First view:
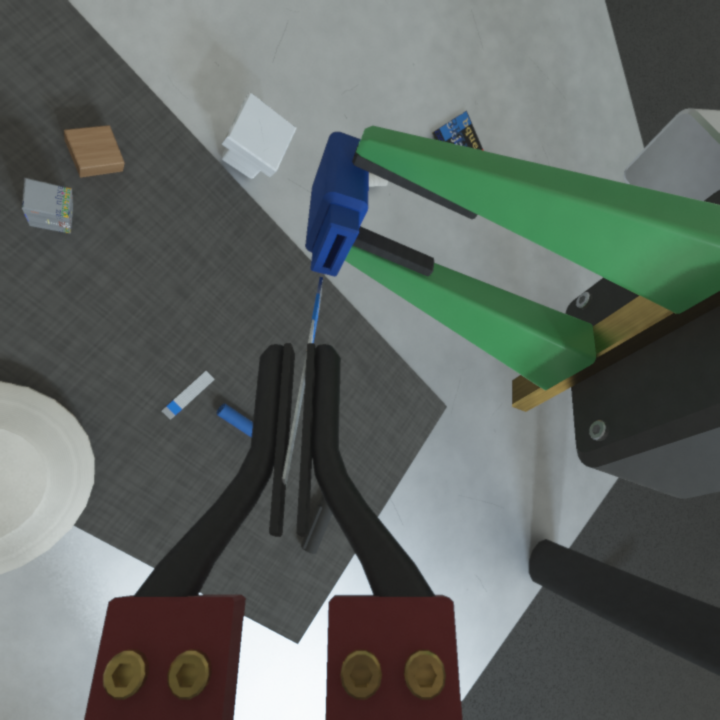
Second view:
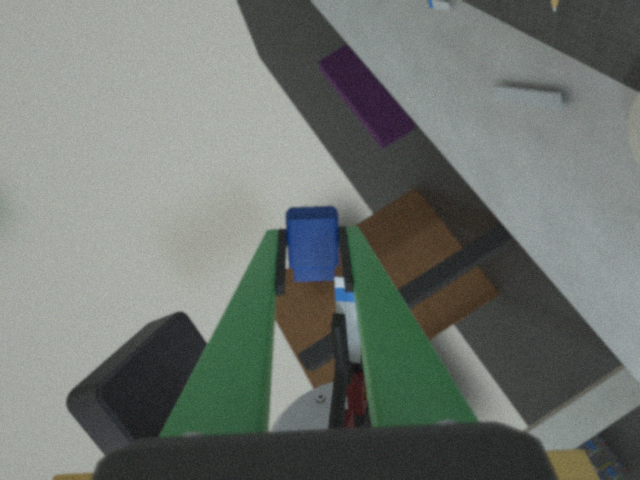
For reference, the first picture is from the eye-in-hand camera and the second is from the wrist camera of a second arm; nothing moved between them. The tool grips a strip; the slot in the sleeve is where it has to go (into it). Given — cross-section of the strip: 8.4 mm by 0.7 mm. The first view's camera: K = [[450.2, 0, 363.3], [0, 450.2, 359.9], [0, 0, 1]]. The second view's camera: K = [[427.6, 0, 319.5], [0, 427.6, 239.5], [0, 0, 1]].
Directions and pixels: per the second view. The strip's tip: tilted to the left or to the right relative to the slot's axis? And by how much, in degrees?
1° left
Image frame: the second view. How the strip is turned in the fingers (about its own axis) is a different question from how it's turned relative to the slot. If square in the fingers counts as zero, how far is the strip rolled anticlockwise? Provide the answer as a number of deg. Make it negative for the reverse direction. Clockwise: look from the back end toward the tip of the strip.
-8
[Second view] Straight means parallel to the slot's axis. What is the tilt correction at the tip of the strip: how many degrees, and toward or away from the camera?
4° away from the camera
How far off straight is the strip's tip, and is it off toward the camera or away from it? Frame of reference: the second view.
4°, toward the camera
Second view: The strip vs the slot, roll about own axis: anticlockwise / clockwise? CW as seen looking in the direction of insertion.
anticlockwise
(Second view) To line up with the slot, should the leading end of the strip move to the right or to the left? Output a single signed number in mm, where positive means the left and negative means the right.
+11
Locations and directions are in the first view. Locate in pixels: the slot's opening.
(333, 253)
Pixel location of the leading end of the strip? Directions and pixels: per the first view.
(320, 290)
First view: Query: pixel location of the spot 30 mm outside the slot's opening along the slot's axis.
(322, 406)
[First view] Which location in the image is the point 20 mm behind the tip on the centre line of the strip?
(303, 378)
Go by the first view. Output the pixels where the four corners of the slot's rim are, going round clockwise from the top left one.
(337, 235), (345, 237), (329, 269), (322, 268)
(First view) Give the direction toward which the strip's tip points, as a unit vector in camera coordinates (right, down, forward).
[0.10, -0.87, 0.49]
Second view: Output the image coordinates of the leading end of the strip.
(347, 277)
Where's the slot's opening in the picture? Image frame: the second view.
(314, 277)
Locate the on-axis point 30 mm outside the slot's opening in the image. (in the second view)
(317, 348)
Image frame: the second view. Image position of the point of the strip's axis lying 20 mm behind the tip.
(348, 323)
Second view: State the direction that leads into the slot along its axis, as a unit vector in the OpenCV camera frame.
[-0.03, -0.89, -0.45]
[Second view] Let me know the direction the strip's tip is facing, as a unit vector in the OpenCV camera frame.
[-0.05, -0.85, -0.52]
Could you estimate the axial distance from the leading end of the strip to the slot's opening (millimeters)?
0
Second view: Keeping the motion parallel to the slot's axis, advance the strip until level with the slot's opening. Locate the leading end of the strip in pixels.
(347, 277)
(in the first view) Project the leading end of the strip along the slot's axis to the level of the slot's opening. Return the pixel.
(320, 289)
